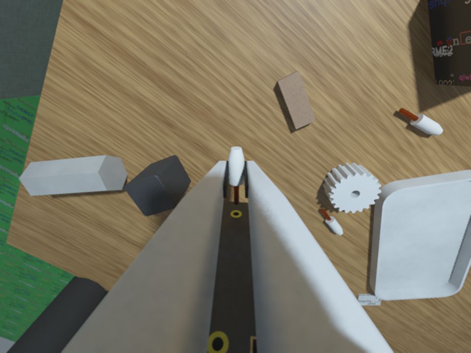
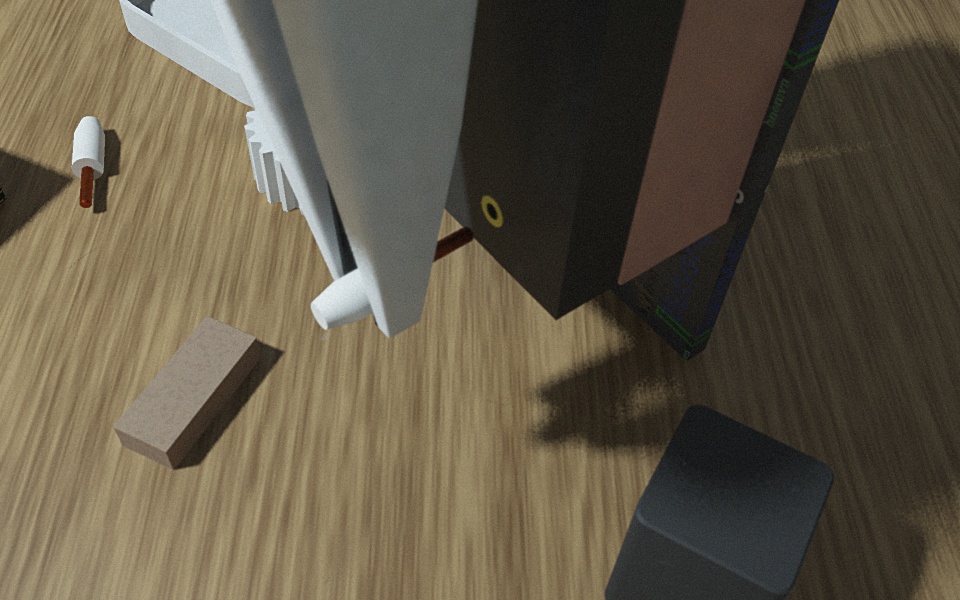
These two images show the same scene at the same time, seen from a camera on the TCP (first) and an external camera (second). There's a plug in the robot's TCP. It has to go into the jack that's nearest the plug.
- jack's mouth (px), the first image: (236, 213)
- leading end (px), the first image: (236, 203)
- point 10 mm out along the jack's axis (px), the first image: (236, 202)
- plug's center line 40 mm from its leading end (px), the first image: (236, 152)
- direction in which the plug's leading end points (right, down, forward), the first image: [0.00, 0.90, 0.44]
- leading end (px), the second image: (470, 232)
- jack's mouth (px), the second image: (492, 211)
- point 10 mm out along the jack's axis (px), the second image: (458, 228)
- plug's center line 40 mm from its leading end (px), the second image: (329, 310)
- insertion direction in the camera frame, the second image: [0.80, -0.44, 0.41]
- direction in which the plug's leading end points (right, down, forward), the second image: [0.79, -0.47, 0.40]
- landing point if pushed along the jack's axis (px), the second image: (491, 221)
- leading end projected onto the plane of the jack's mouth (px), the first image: (236, 210)
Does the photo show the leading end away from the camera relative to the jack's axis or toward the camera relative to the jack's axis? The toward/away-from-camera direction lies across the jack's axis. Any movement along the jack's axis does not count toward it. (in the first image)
away
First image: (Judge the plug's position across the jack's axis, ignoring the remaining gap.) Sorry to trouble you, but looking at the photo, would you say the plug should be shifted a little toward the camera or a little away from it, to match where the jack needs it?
toward
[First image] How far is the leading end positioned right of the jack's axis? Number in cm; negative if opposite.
0.02
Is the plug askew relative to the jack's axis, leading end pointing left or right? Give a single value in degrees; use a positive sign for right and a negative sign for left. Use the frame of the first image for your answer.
1
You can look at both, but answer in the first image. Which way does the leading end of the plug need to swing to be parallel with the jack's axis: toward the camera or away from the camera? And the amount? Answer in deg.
away, 1°
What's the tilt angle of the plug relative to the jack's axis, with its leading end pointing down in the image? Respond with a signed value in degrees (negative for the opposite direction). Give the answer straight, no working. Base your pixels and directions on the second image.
-1
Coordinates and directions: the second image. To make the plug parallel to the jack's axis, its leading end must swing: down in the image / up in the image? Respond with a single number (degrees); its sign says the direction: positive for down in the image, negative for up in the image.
1
